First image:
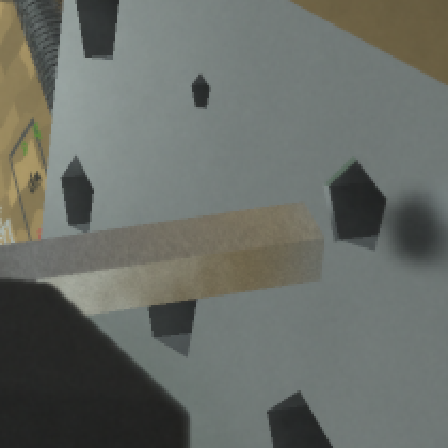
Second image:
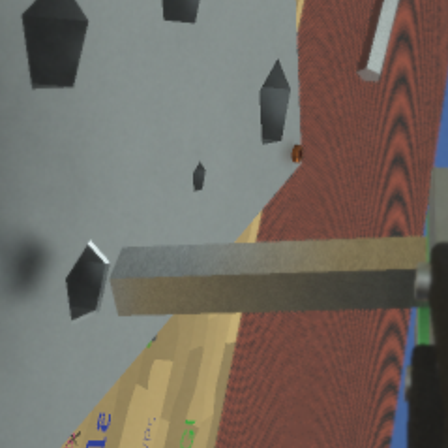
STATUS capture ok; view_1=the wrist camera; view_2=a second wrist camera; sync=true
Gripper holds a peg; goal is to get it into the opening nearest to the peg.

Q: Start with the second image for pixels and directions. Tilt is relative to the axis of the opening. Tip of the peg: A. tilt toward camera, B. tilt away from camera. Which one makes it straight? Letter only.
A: B
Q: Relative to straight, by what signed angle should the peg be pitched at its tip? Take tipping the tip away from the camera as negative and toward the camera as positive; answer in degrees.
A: -2°
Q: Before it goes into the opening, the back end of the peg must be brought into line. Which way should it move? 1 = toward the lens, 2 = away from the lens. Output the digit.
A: 1
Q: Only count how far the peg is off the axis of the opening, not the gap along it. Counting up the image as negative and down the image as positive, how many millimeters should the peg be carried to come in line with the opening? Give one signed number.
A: +1.2 mm
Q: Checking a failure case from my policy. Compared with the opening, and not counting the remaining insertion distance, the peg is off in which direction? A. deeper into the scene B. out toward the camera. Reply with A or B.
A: B
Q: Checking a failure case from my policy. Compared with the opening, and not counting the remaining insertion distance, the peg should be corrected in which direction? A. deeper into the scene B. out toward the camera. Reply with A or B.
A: A
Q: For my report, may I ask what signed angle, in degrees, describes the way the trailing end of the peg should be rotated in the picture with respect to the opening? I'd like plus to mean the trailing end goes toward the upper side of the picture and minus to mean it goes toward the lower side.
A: -9°
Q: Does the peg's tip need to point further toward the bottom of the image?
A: No
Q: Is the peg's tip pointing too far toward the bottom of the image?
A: Yes
